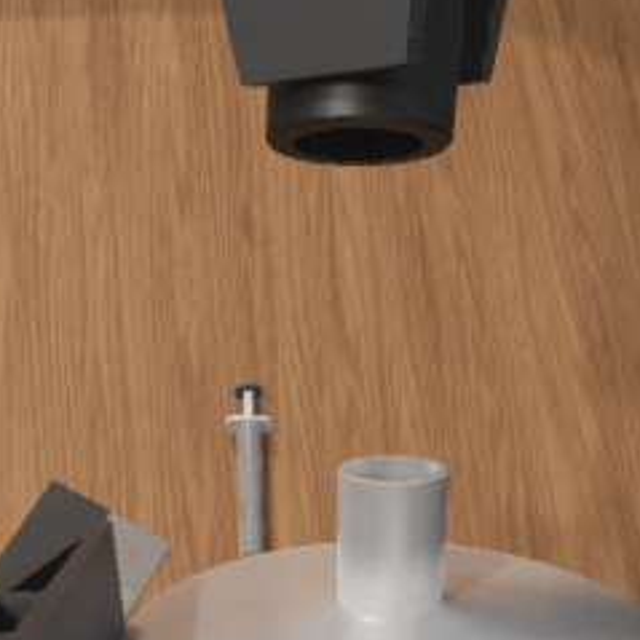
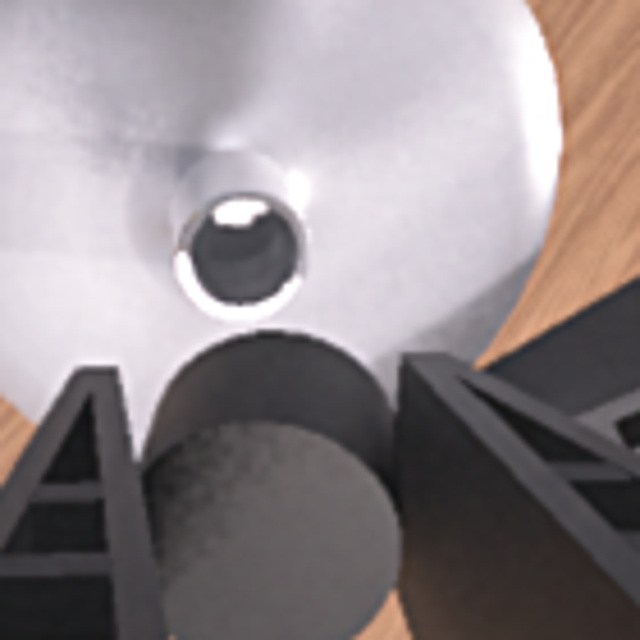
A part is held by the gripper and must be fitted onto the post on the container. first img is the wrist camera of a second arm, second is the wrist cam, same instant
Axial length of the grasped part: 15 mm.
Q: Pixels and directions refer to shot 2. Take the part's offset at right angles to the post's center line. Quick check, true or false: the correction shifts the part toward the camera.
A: True
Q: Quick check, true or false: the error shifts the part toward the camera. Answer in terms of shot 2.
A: False
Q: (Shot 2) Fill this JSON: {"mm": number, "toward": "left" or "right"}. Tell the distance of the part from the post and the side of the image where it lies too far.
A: {"mm": 0.8, "toward": "left"}
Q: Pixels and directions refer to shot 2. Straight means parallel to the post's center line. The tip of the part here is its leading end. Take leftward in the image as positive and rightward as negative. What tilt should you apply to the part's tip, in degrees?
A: 8°
